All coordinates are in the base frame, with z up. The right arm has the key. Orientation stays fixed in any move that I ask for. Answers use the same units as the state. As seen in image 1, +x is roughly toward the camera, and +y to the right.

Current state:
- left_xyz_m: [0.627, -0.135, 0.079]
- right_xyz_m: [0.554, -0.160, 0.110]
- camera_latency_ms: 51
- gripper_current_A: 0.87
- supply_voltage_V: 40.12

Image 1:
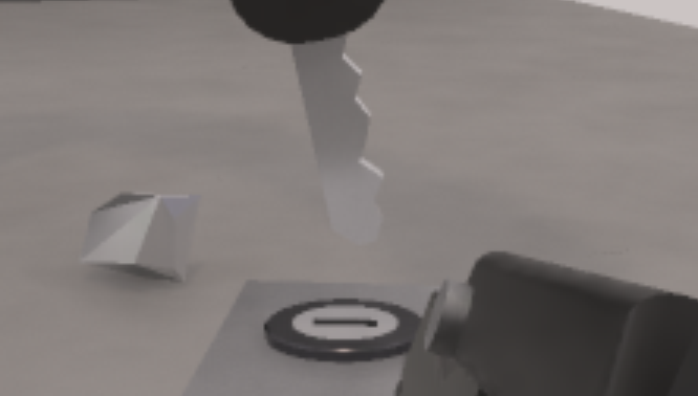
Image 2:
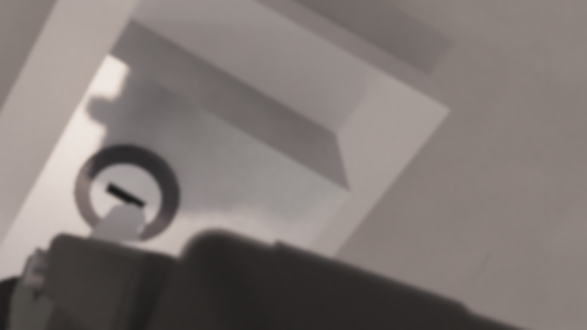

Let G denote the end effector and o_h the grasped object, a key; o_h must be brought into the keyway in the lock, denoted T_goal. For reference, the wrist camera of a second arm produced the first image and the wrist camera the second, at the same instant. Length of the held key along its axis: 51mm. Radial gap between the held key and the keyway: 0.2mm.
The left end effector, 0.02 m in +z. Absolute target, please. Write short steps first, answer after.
Now at [0.627, -0.135, 0.079]
Move by [0.000, 0.000, 0.020]
x: 0.627 + 0.000 = 0.627
y: -0.135 + 0.000 = -0.135
z: 0.079 + 0.020 = 0.099
Final answer: [0.627, -0.135, 0.099]
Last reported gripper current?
0.87 A
